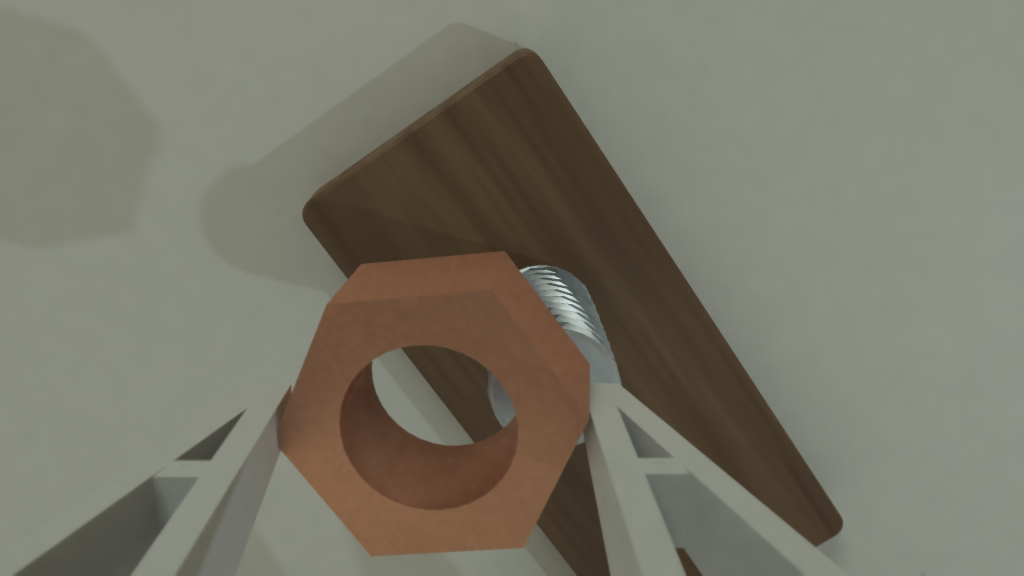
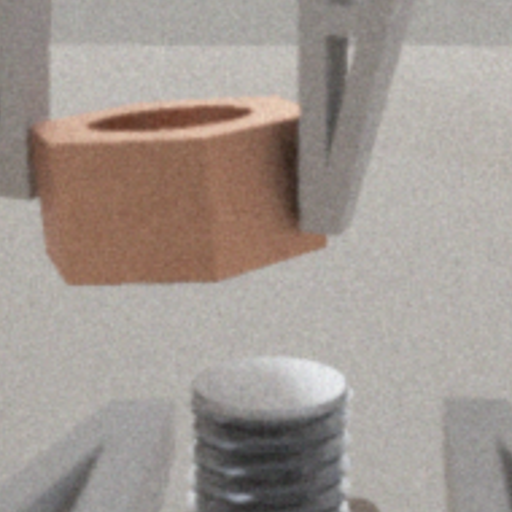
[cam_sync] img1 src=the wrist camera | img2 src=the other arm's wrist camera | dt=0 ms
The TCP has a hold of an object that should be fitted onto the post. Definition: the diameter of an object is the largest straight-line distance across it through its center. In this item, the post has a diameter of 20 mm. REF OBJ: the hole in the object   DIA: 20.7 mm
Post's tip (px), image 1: (554, 392)
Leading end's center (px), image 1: (449, 374)
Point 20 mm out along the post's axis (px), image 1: (566, 455)
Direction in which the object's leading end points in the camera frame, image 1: [0.08, -0.29, 0.95]
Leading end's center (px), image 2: (184, 251)
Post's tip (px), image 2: (270, 382)
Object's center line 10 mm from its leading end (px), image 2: (176, 173)
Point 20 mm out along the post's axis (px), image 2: (272, 221)
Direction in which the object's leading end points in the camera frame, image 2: [0.07, 0.97, 0.23]
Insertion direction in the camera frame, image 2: [-0.04, 0.96, 0.26]
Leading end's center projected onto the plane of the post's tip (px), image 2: (185, 345)
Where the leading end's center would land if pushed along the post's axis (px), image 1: (452, 340)
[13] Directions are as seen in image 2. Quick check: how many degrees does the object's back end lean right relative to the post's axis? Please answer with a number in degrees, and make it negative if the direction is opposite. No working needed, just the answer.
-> -6
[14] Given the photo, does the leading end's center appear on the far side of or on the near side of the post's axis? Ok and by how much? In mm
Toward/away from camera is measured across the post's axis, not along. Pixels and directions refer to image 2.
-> 13.4 mm to the far side
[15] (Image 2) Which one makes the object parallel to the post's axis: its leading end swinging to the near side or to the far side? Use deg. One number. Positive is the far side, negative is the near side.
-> 3
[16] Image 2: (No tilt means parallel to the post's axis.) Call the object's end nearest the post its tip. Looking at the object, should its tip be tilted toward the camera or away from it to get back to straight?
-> away
